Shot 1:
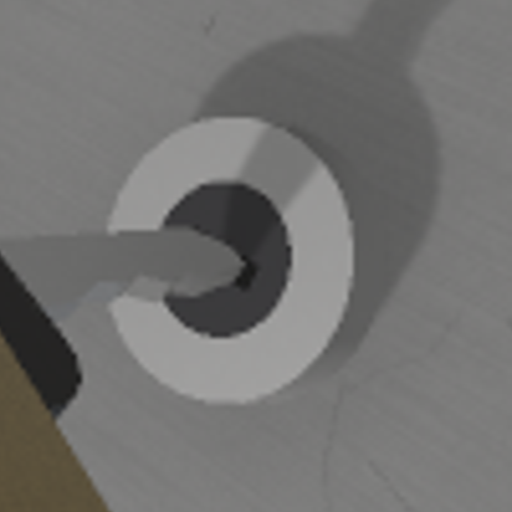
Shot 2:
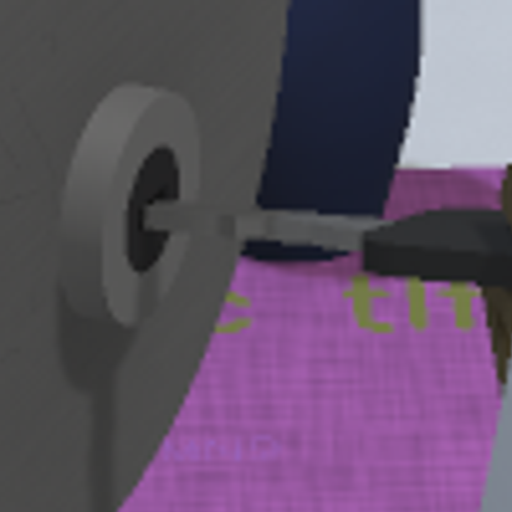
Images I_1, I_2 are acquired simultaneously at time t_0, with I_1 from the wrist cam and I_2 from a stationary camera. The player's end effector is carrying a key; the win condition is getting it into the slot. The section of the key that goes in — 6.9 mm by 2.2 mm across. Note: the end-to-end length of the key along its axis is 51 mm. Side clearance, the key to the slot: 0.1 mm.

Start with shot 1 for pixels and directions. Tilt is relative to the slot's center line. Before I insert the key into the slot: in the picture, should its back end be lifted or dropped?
Lifted
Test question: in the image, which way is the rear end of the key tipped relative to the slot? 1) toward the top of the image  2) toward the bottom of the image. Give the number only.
2
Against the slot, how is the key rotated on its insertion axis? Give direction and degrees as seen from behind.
Clockwise 17.3°
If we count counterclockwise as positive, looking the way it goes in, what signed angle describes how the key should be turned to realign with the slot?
17.3°
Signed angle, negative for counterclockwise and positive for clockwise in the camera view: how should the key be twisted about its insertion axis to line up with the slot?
-17.3°
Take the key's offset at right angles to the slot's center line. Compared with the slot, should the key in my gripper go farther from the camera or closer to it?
It should go farther from the camera.
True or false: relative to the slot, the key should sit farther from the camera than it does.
True
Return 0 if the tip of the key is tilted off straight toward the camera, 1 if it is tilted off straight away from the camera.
0
